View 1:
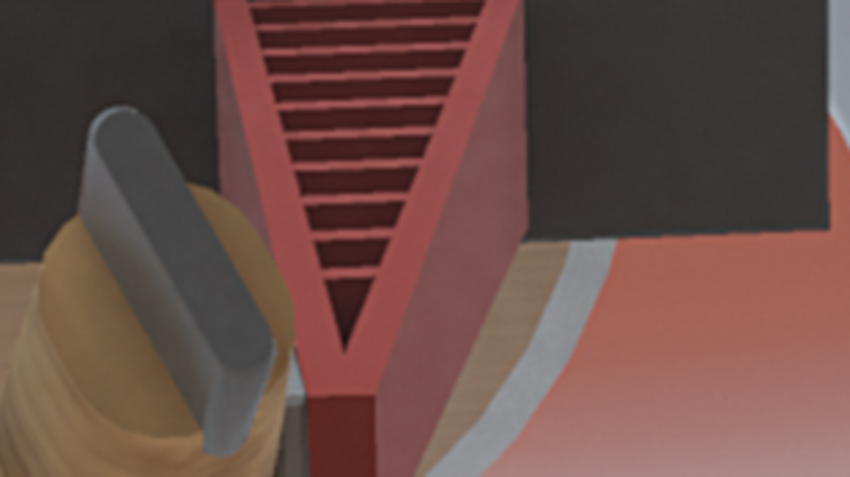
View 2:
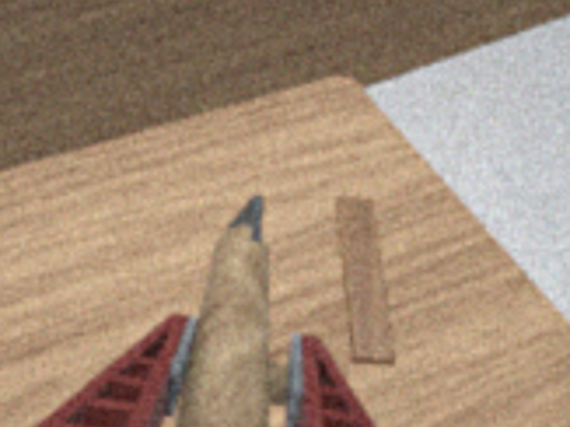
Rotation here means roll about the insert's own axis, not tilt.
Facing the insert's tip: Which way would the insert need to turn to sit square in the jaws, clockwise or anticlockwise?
clockwise
